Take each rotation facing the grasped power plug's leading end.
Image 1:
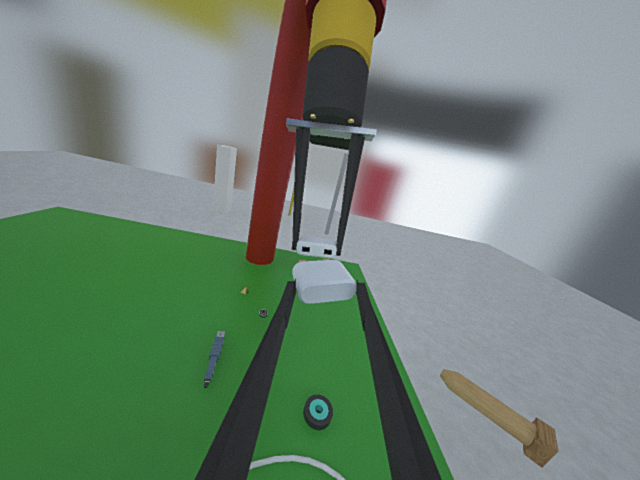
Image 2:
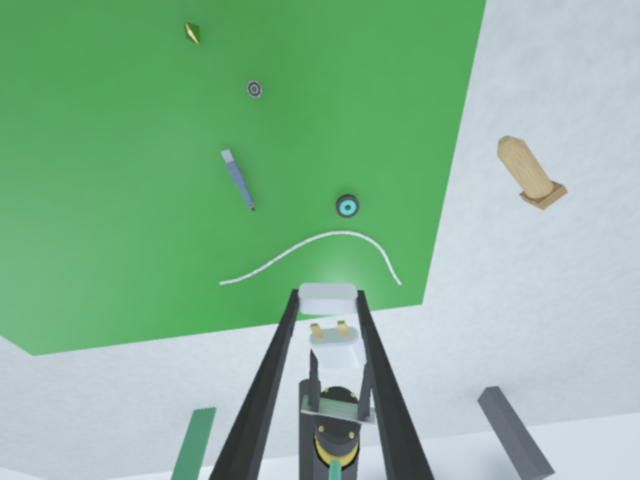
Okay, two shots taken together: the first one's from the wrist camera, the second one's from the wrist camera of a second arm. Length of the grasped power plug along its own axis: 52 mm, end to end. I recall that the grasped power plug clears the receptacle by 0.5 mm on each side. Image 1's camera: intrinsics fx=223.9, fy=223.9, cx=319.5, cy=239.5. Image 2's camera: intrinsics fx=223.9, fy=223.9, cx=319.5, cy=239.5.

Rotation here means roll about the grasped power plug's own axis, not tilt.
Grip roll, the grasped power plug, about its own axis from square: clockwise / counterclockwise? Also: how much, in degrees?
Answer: Counterclockwise, 3°
